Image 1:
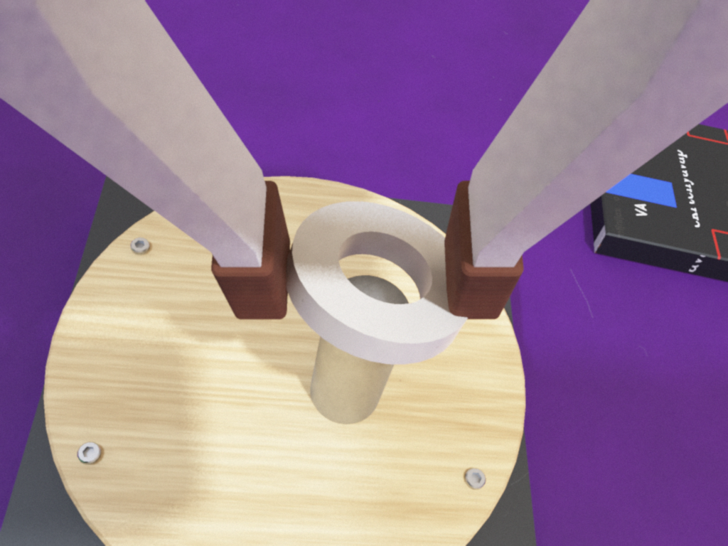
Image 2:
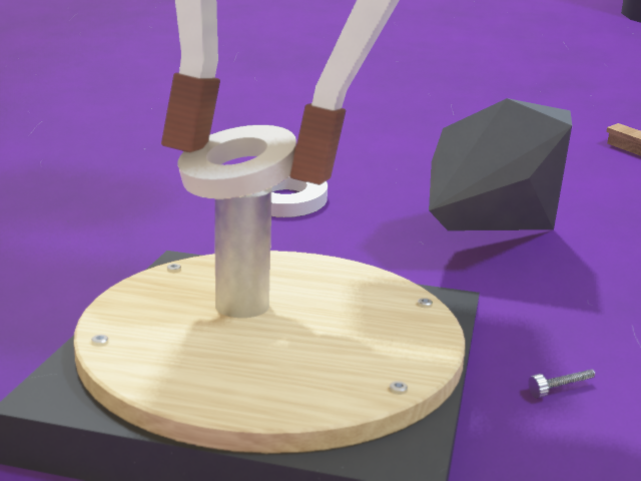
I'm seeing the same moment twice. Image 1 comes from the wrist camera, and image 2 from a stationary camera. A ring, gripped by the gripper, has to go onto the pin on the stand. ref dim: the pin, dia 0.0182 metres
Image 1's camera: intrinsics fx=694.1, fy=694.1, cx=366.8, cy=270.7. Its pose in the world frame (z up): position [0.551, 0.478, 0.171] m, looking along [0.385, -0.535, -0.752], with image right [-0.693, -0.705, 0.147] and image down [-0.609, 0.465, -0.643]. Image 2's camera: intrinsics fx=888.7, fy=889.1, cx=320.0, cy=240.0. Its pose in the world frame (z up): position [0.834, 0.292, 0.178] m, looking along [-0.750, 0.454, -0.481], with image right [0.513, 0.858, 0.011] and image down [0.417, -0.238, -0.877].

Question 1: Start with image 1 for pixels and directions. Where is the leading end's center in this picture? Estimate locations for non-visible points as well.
[375, 289]
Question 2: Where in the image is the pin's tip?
[369, 311]
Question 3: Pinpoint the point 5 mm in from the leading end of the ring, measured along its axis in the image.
[383, 272]
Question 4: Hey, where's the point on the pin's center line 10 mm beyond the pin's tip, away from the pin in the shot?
[376, 287]
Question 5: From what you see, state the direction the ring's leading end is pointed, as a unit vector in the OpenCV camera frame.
[-0.30, 0.67, 0.67]
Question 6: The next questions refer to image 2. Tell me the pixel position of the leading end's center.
[241, 170]
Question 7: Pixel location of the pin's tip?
[243, 188]
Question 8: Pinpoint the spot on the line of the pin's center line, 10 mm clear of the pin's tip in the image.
[243, 158]
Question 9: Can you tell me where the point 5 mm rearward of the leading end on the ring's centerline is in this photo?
[238, 155]
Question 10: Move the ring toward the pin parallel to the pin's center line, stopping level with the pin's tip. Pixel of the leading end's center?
[241, 189]
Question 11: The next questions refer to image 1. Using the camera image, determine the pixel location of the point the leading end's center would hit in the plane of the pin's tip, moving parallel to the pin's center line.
[370, 305]
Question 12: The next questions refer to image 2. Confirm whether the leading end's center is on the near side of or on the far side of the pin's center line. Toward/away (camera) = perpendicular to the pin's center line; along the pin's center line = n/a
near side
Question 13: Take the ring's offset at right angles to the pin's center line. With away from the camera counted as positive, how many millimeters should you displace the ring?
1.5 mm
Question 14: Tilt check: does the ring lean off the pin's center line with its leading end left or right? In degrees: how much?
12° right
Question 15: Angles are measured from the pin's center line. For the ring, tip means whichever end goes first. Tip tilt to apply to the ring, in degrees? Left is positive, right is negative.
+12°
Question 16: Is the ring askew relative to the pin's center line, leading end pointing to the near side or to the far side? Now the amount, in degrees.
8° to the far side
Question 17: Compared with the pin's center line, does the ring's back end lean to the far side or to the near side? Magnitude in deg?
8° to the near side
